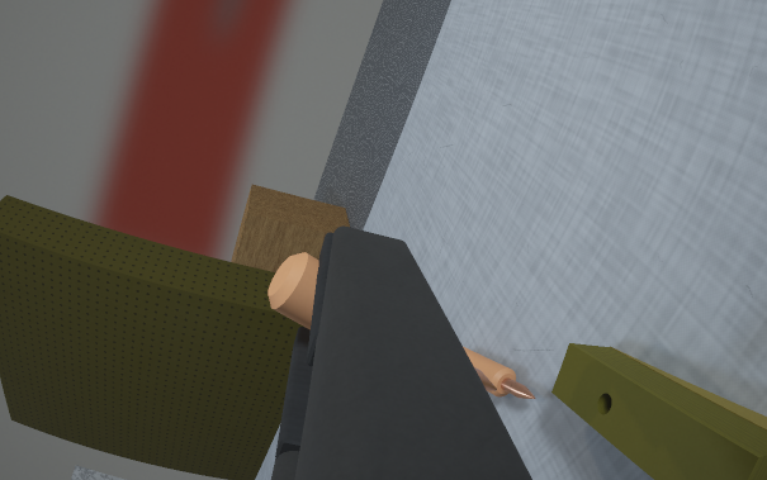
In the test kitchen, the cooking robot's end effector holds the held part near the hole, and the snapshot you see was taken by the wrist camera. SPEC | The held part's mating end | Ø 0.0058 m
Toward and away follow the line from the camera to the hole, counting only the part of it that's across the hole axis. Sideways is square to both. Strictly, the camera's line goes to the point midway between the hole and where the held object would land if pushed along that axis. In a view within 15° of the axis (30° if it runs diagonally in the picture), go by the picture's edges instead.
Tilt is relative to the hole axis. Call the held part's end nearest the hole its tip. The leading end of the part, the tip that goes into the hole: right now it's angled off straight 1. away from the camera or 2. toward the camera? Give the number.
1

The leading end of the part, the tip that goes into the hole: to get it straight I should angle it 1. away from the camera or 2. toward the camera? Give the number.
2

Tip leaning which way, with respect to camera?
Away from the camera.

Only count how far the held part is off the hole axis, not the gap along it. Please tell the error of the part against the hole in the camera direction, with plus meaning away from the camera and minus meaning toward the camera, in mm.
+2 mm

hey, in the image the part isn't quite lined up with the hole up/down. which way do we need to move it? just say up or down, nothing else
down

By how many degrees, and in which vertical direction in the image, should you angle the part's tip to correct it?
13° up

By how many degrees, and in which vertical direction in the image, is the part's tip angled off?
13° down

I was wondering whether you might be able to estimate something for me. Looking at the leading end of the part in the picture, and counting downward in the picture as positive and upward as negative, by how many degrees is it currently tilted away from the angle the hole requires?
+13°
